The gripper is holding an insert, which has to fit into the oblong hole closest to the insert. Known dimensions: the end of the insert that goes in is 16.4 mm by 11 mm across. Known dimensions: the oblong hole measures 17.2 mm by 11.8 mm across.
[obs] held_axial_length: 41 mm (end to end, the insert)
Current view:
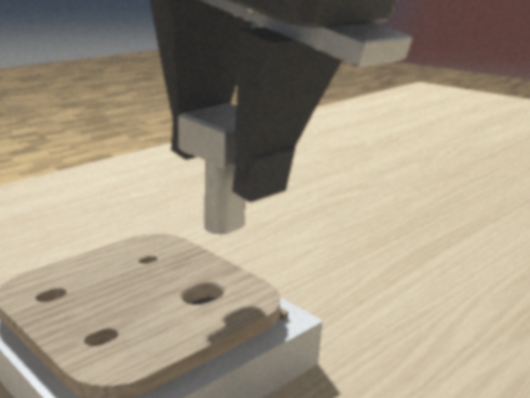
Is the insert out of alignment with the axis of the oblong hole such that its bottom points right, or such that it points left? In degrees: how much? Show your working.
Bottom at (224, 225)
30 mm back along its center line: (226, 146)
If it were straight, that would be at (225, 144)
The difference has a component of 1.5 px right
At about 2.92 px/mm, that's 1.5 / 2.92 = 0.5 mm
Its top leans asin(0.5 / 30) = 1° that way, so its bottom points left
Final answer: 1° left

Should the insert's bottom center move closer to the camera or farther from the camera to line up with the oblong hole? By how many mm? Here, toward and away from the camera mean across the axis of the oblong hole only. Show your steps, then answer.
Bottom at (224, 225), oblong hole at (203, 293)
Gap along the axis ≈ 25.0 mm
Pushed straight in, it lands at (224, 284)
Its miss has a component of 8.9 px farther from the camera
Scale that way ≈ 1.3 px/mm
Offset = 8.9 / 1.3 = 6.8 mm
Final answer: 6.8 mm closer

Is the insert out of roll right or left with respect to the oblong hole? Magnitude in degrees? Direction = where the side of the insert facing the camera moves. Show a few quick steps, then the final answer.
Across its bottom, its midline runs from (208, 232) to (240, 219)
Matched to the oblong hole, that would run from (207, 231) to (240, 219)
So it's rolled about 1° right
Final answer: 1° right

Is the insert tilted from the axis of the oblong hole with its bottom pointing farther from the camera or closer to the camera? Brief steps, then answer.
If it were straight, the insert would be seen about 66° from end-on
It's seen about 63° from end-on
Its top leans 66 - 63 = 3° closer to the camera, so its bottom points farther from the camera
Final answer: farther
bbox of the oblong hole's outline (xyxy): [182, 283, 223, 303]
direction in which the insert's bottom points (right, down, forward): [-0.02, 0.83, 0.55]
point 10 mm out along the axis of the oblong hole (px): (202, 270)
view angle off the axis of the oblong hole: 59°
